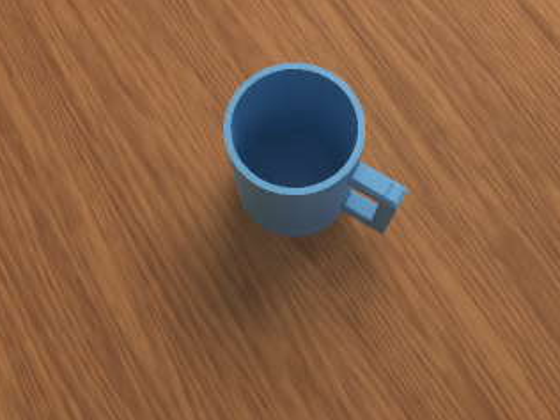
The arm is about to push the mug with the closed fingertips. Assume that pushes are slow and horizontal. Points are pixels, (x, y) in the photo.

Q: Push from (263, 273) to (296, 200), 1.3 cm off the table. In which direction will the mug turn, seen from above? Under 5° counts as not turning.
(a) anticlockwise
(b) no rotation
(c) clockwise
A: b
